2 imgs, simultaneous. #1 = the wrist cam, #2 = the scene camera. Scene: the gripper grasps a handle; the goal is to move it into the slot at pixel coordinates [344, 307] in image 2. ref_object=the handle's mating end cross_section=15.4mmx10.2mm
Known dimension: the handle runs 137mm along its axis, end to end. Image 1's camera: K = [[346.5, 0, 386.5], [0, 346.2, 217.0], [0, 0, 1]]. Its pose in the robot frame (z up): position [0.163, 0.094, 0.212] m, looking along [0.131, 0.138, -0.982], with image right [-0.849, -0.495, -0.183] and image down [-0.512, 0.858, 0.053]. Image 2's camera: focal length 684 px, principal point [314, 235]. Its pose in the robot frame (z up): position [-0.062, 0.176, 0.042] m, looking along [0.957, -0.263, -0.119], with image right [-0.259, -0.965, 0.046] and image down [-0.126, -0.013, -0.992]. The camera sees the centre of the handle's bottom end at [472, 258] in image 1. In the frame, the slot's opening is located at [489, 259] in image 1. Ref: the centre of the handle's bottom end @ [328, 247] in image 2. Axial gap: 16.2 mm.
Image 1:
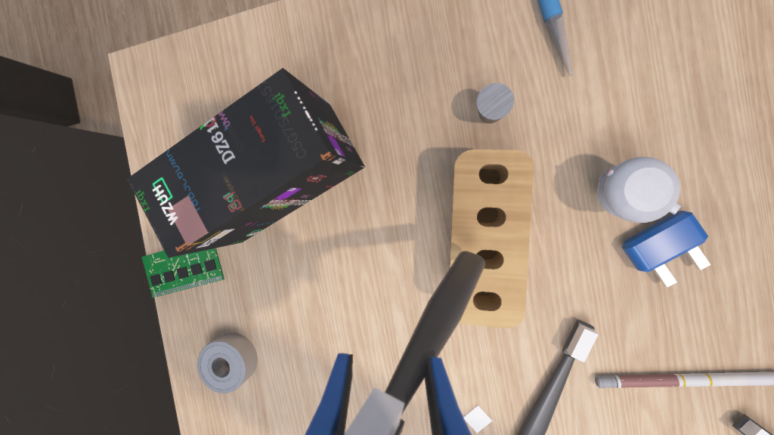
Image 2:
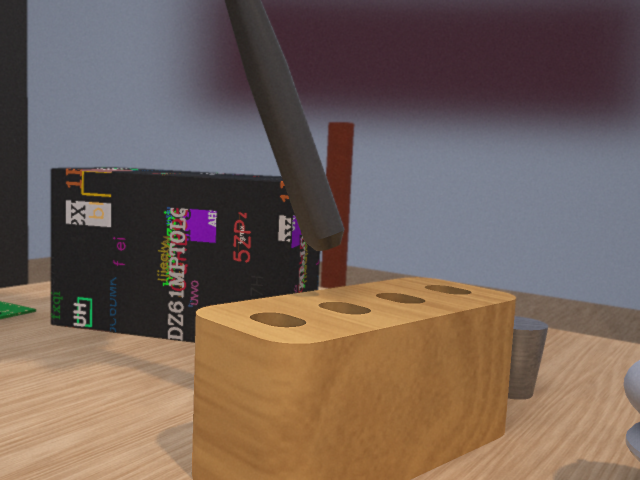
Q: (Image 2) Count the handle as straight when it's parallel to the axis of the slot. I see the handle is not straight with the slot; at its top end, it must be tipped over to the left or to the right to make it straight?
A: It must be tipped to the right.

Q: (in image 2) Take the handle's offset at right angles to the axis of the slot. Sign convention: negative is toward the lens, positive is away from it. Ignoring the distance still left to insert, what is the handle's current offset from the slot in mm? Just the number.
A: 9.6

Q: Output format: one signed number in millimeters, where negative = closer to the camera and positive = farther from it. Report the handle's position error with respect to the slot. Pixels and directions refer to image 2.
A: 9.6

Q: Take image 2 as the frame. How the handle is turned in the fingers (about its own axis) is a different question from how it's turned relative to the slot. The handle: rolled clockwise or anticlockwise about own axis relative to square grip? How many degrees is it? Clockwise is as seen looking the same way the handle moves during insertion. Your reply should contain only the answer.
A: 6.7 degrees clockwise

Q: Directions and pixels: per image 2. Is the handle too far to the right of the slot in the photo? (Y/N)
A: N

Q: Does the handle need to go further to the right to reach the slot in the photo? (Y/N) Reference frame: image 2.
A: Y

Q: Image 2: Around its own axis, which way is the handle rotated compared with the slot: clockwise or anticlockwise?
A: clockwise

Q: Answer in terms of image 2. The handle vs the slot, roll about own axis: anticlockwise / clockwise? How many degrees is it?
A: 13.2 degrees clockwise
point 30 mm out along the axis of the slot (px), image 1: [495, 269]
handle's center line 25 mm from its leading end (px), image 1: [461, 278]
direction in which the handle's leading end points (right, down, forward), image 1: [0.43, -0.31, 0.85]
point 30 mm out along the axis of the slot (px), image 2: [349, 205]
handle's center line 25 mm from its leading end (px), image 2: [301, 169]
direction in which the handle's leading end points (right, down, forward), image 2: [0.33, 0.94, 0.11]
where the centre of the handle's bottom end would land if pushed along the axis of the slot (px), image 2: [325, 299]
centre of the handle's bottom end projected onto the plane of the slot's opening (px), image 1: [471, 253]
